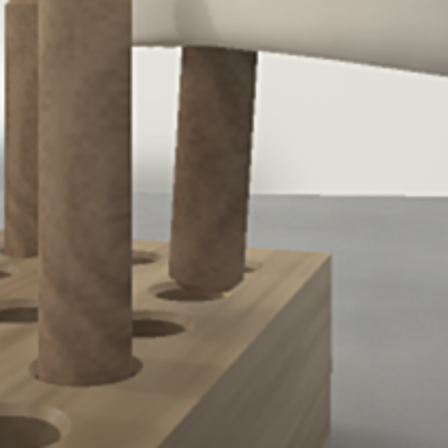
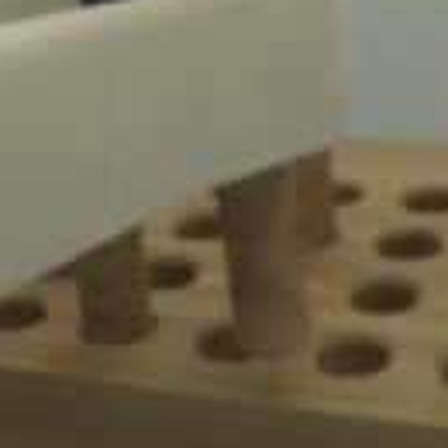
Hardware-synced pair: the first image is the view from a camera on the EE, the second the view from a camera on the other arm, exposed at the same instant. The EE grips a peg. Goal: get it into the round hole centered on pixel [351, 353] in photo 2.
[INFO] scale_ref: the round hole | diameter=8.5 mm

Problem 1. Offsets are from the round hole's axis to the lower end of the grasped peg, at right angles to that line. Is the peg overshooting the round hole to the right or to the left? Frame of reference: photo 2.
left
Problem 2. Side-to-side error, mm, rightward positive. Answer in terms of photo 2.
-8 mm
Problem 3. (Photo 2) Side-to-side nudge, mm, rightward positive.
8 mm
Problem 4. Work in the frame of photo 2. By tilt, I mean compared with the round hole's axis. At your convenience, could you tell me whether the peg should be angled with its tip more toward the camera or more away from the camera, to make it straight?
Toward
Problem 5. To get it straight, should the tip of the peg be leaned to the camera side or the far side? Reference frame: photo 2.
Lean it 3.4° to the camera side.
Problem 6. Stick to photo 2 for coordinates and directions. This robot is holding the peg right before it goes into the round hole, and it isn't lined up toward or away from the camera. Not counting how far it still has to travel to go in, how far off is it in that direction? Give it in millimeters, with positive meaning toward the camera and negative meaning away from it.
+2 mm
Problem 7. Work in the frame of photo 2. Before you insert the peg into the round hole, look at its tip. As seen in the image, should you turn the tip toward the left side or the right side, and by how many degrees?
The left side, 3.2 degrees
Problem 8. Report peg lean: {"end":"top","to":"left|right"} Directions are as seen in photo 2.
{"end":"top","to":"left"}
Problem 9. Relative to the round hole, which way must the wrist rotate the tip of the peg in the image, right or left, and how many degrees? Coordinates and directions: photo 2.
Left, 3.2 degrees
